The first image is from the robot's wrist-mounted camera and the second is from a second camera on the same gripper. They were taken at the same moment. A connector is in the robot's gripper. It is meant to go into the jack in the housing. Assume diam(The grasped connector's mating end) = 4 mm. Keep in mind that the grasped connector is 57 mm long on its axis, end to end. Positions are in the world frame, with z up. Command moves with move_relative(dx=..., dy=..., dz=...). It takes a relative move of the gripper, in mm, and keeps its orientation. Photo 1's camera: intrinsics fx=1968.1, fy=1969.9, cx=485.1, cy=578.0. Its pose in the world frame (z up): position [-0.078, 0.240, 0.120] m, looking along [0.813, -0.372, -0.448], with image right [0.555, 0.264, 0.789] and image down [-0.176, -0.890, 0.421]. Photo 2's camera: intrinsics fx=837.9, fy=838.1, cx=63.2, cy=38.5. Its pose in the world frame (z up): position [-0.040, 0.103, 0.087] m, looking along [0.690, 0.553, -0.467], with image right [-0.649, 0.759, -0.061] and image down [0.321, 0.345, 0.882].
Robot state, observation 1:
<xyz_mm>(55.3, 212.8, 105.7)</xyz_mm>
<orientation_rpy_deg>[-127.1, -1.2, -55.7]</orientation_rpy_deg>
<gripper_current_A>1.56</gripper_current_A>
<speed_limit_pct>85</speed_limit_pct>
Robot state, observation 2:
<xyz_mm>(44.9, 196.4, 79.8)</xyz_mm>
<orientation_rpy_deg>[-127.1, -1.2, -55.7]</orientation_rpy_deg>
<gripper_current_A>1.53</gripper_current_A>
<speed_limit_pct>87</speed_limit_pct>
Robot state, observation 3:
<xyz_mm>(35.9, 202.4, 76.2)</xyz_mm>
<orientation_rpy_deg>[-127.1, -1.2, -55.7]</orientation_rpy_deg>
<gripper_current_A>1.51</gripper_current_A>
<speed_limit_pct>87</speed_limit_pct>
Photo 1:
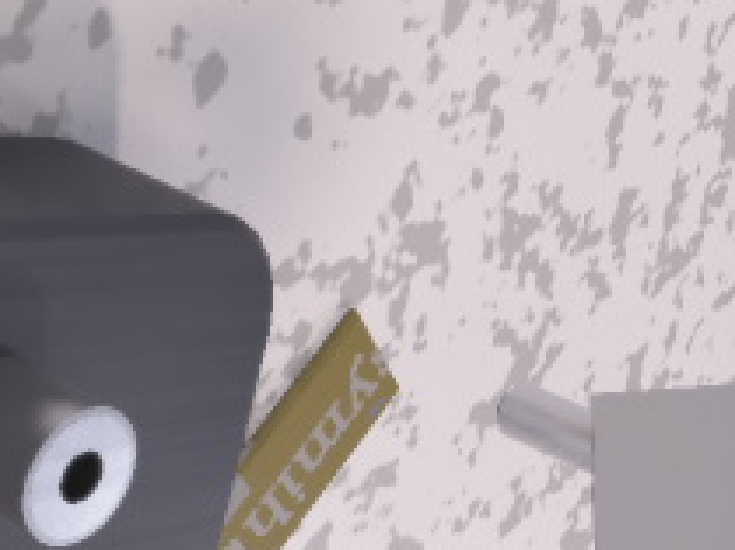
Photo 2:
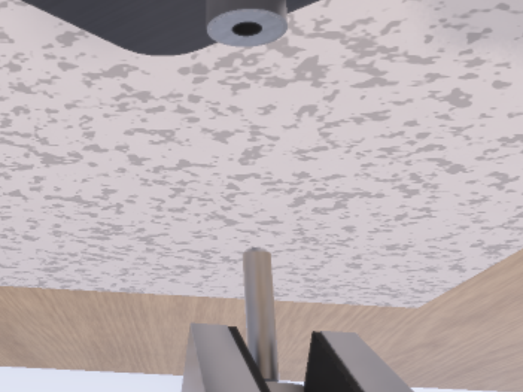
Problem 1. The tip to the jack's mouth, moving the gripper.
move_relative(dx=-11.6, dy=-15.0, dz=-25.8)

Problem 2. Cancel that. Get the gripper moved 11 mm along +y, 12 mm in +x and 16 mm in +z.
move_relative(dx=12.0, dy=11.0, dz=16.0)
